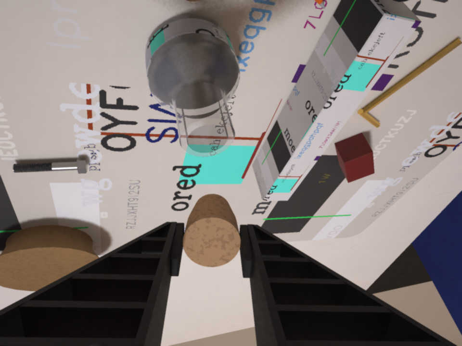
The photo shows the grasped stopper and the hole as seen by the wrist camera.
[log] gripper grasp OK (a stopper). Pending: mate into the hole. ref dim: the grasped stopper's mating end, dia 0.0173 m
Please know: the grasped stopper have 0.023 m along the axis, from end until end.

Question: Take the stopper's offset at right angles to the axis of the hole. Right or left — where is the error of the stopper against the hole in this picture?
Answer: Left
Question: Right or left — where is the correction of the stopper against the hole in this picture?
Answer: Right
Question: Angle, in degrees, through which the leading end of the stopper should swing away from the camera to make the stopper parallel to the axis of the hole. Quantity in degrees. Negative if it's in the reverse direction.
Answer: -33.3
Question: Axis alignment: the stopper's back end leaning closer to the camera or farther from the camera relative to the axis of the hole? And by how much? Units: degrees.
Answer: closer, 33.3 deg
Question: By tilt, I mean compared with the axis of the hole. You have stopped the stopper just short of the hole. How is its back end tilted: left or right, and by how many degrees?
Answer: Left, 5.0°
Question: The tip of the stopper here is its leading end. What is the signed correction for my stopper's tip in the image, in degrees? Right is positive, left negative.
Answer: -5.0°
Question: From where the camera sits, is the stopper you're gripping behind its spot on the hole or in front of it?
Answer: In front
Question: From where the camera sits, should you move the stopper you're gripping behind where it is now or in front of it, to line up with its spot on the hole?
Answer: Behind
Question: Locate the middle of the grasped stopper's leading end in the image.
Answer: (212, 209)
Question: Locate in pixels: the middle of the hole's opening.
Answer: (207, 139)
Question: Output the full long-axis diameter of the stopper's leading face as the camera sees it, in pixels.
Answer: 36 px
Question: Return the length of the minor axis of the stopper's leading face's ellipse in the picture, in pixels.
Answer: 31 px
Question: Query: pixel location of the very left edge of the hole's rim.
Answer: (187, 143)
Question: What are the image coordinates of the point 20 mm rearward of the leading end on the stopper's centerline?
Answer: (211, 238)
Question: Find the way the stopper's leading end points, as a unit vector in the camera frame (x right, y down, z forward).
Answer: [-0.04, -0.37, 0.93]
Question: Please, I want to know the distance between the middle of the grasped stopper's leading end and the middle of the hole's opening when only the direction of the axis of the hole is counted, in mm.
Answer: 36.3 mm
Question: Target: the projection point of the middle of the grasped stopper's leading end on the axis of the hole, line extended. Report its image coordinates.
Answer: (223, 209)
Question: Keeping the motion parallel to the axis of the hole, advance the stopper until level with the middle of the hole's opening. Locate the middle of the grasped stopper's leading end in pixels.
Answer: (198, 138)
